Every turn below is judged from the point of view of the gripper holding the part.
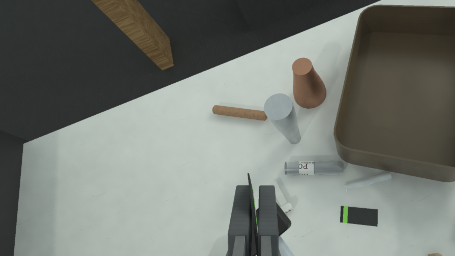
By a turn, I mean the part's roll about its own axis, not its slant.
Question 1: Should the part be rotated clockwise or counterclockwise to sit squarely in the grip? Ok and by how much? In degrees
clockwise, 7°
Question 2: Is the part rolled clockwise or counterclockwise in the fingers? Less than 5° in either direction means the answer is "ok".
counterclockwise
